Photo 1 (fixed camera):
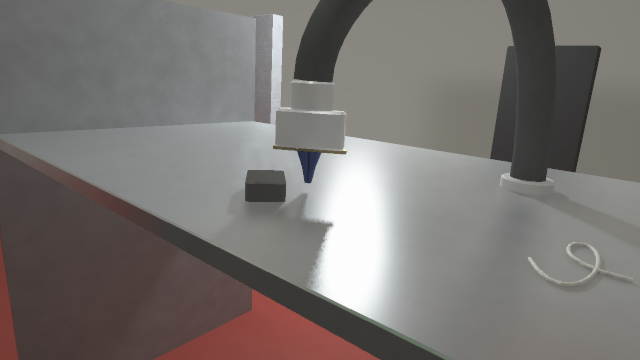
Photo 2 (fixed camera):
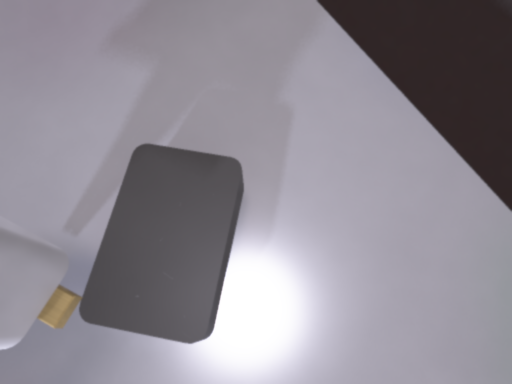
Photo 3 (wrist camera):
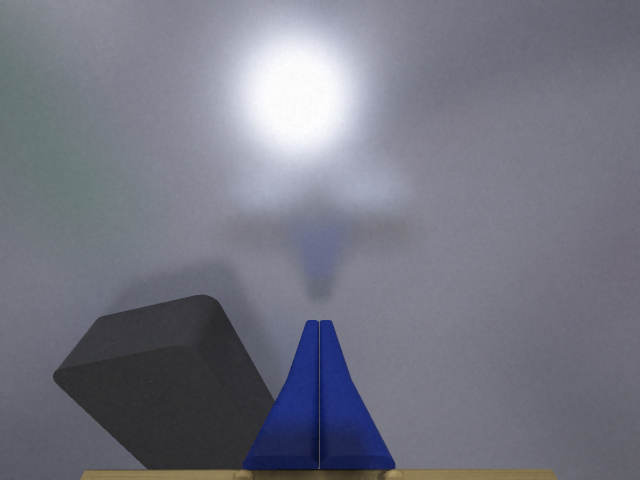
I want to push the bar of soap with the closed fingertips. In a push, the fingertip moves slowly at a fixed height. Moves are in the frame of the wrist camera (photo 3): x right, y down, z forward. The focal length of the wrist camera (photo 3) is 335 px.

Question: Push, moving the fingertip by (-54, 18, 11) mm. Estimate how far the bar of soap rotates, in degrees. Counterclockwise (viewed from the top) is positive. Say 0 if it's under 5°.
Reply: 18

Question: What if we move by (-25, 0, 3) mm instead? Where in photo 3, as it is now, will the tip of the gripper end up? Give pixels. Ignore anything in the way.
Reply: (256, 329)

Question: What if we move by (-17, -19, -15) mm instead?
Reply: (268, 288)

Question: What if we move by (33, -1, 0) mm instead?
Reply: (403, 330)

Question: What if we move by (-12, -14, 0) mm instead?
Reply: (289, 296)
